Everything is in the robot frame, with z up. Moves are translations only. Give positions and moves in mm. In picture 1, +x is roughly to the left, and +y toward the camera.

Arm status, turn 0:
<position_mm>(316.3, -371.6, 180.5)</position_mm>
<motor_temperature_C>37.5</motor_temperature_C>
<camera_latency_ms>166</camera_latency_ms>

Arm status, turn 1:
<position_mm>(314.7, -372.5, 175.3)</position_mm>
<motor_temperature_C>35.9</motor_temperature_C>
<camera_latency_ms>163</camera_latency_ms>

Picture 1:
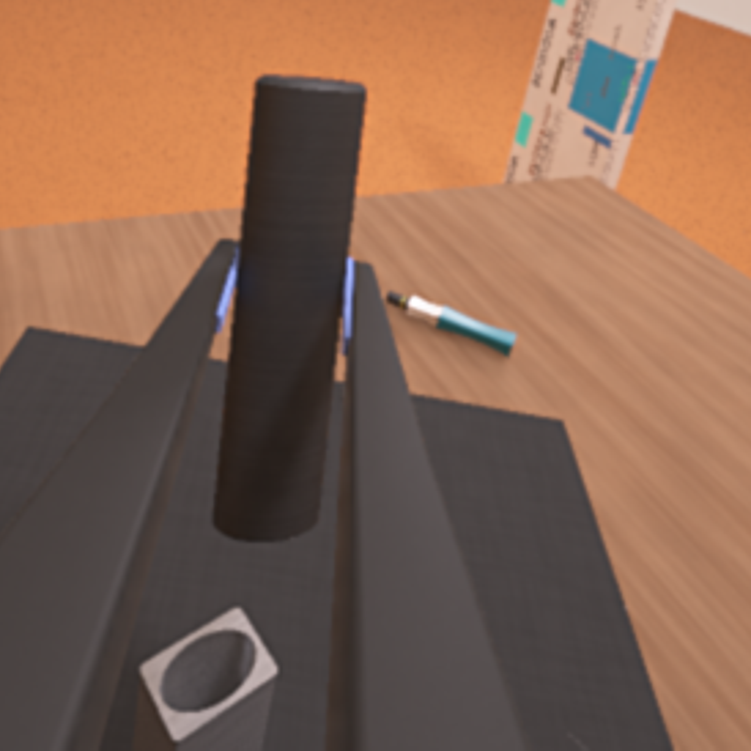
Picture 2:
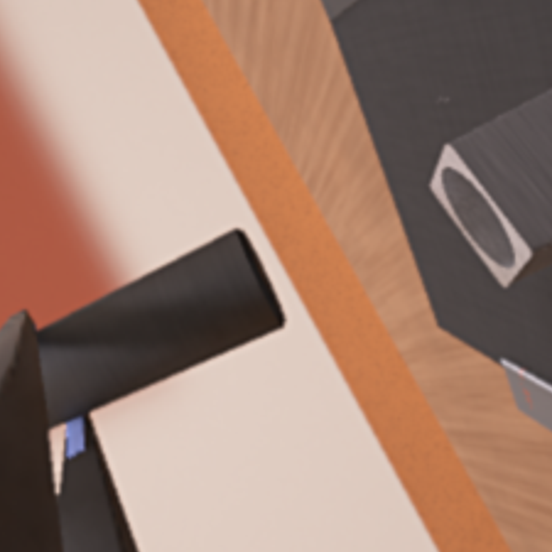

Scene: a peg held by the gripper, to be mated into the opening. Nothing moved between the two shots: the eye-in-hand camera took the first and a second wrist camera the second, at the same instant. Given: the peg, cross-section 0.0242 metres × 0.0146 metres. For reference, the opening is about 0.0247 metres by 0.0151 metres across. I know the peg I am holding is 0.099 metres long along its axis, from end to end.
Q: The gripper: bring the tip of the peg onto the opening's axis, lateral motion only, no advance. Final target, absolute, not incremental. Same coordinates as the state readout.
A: (322.4, -366.6, 175.3)
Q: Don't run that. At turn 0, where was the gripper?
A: (316.3, -371.6, 180.5)
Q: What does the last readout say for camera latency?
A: 163 ms
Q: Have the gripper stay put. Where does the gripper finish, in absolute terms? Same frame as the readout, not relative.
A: (314.7, -372.5, 175.3)
